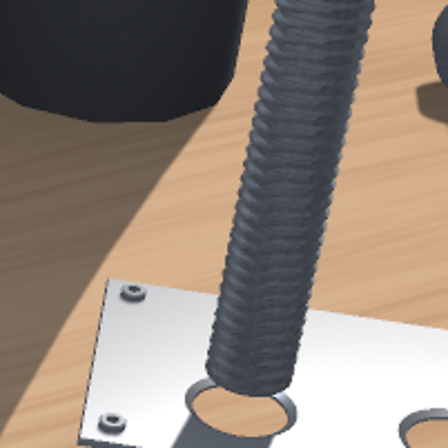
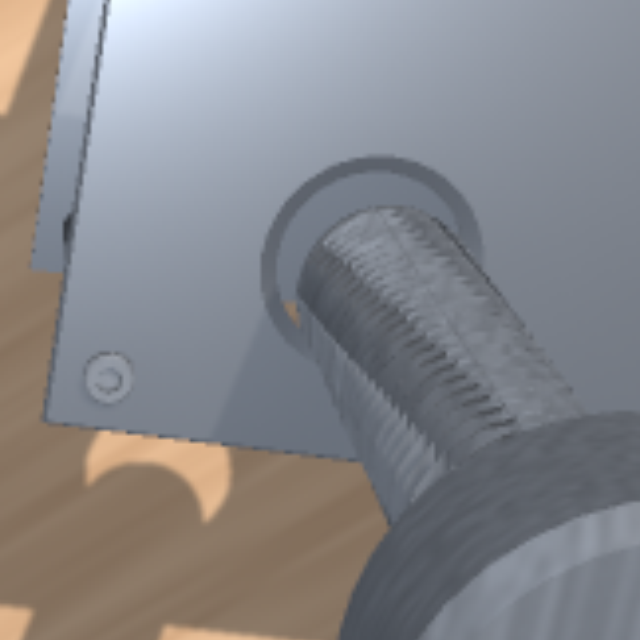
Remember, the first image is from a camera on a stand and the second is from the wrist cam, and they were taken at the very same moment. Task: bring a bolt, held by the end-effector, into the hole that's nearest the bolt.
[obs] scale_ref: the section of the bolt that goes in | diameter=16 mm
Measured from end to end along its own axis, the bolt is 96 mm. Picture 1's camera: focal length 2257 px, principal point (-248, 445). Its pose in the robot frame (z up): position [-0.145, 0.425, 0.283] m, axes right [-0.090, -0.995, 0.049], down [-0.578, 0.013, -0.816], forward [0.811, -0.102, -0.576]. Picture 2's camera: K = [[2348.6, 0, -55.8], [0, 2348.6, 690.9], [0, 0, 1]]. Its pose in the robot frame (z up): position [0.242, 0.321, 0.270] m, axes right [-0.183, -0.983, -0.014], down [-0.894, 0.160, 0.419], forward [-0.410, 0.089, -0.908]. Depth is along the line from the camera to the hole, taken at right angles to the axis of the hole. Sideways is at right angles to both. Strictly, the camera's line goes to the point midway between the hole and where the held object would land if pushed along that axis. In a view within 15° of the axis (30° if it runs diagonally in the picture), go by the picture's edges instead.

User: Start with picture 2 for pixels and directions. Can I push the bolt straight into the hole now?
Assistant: Yes. It's lined up and straight, so guide it straight in.
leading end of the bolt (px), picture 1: (248, 374)
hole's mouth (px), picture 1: (241, 406)
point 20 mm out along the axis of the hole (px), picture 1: (260, 312)
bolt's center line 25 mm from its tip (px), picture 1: (273, 254)
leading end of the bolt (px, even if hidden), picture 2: (383, 290)
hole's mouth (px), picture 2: (371, 267)
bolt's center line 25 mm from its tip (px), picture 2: (431, 373)
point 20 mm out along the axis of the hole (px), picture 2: (407, 328)
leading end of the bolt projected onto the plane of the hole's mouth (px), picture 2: (371, 269)
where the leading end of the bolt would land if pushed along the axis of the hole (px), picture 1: (241, 406)
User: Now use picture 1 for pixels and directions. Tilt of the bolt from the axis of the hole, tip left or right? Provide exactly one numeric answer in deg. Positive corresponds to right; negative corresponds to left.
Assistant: 0
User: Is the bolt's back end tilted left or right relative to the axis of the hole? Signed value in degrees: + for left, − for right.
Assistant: 0
